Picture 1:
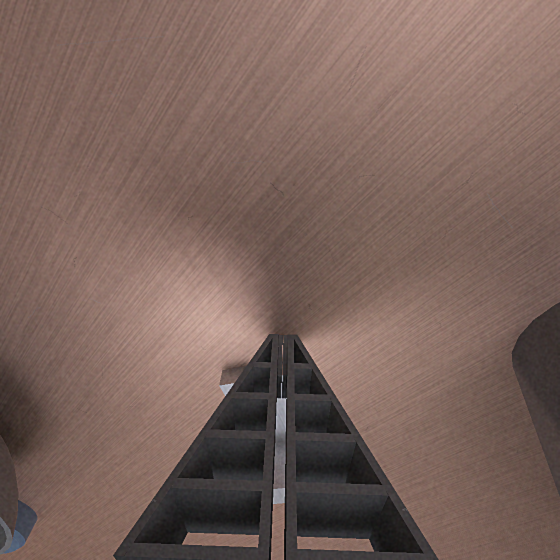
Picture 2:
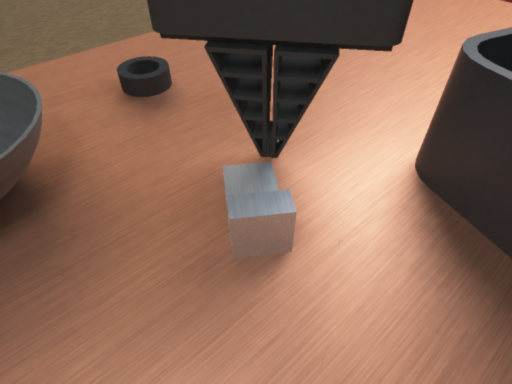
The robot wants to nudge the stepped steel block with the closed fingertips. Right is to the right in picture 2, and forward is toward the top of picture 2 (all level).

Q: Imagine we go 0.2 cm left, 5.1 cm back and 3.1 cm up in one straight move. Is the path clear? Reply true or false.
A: true
